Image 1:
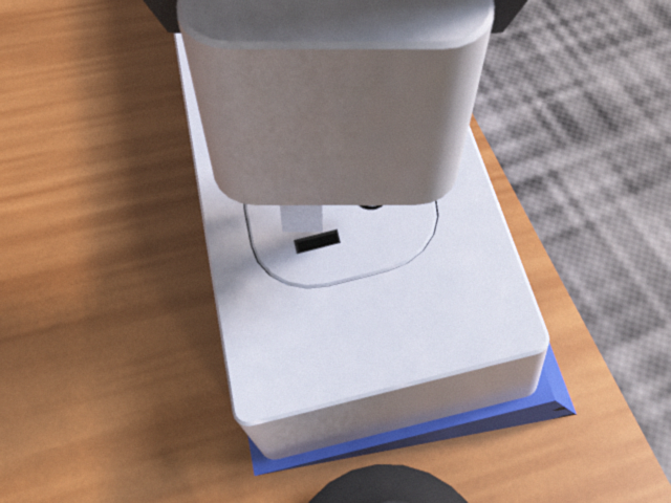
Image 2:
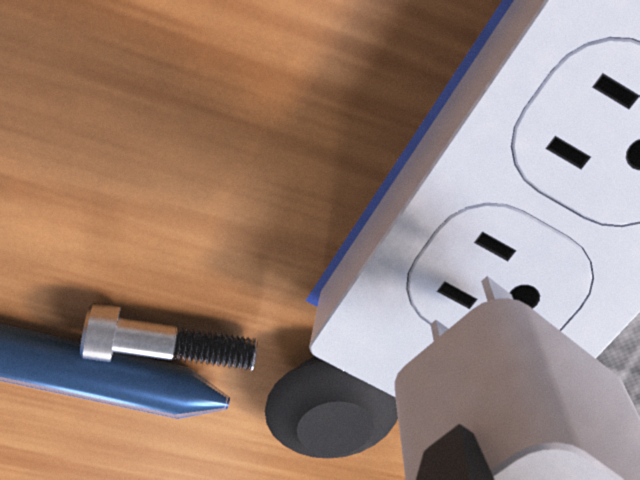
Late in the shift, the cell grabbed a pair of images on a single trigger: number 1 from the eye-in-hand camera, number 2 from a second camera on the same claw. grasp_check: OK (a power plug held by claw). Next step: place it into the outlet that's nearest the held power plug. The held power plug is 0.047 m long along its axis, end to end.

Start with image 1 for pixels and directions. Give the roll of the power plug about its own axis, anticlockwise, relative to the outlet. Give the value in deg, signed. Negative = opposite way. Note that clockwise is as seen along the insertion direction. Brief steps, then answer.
Across its tip, its midline runs from [284, 195] to [386, 195]
Matched to the outlet, that would run from [285, 204] to [384, 186]
So it's rolled about 12° clockwise
Final answer: -12
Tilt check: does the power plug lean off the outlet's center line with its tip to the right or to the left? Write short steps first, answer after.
Tip at [335, 195]
30 mm back along its center line: [335, 65]
If it were straight, that would be at [305, 70]
The difference has a component of 30.1 px to the right
At about 7.79 px/mm, that's 30.1 / 7.79 = 3.9 mm
Its rear end leans asin(3.9 / 30) = 7° that way, so its tip points to the left
Final answer: left
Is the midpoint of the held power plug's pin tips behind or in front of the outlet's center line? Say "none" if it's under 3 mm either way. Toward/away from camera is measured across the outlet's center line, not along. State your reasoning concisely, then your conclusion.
Image 1: tip at [335, 195], outlet at [338, 203]
Image 2: tip at [489, 322], outlet at [498, 283]
Let g be the gap along the axis, d the offset away from image 1's camera, and s the offset to the right in image 1
s ≈ -0.2 mm
In image 1 it looks 1.4 mm out along the axis: 0.54 g + 0.84 d = 1.4
In image 2 it looks 6.8 mm out along the axis: 0.52 g - 0.61 d + 0.6 s = 6.8
Solving: g = 8.7 mm, d = -3.9 mm
Final answer: in front
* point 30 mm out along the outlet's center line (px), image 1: [311, 90]
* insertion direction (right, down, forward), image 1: [0.13, 0.48, 0.87]
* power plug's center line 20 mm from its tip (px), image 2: [512, 399]
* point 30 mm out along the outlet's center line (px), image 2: [516, 382]
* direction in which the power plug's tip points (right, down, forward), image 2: [0.00, -0.53, 0.85]
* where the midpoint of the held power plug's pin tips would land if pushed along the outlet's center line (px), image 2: [485, 297]
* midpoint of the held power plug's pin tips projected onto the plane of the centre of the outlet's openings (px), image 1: [341, 222]
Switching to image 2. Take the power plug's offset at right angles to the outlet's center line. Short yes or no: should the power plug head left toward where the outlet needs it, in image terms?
No
